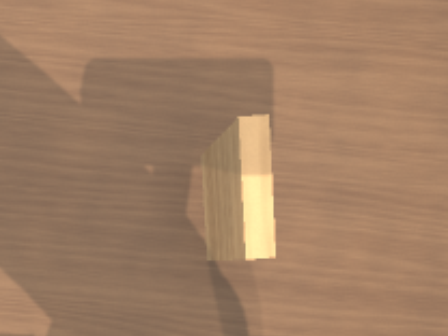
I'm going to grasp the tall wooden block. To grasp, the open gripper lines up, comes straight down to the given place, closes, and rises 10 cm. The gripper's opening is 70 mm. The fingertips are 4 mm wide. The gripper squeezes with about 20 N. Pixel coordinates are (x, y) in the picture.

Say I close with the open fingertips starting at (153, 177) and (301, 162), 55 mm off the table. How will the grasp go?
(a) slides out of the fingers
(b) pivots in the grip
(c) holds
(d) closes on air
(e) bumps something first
c
